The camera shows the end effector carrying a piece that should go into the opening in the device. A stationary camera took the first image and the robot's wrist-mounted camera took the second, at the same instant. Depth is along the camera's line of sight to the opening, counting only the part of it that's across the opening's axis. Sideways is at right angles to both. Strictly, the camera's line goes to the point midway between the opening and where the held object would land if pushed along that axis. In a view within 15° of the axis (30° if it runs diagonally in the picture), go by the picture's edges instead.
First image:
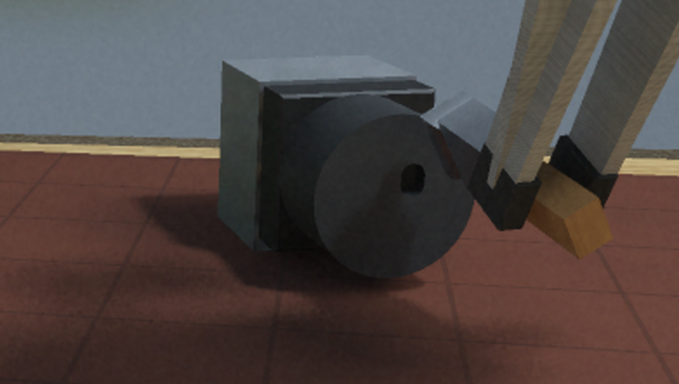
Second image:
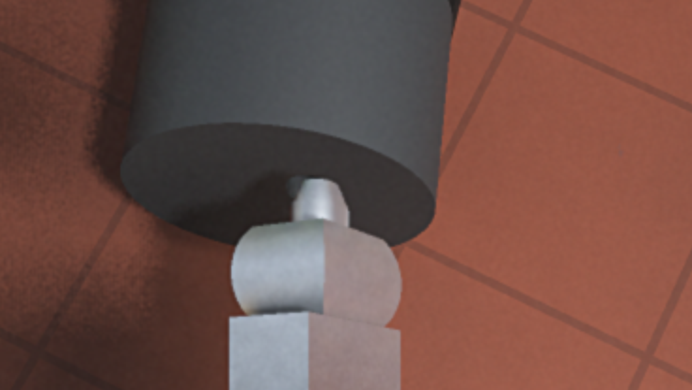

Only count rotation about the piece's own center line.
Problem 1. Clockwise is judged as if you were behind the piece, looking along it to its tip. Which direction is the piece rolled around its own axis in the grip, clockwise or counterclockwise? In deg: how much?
31° counterclockwise
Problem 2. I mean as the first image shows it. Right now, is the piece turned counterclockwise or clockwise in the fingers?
Counterclockwise
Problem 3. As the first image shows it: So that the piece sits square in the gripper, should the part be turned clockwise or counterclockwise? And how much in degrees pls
31° clockwise
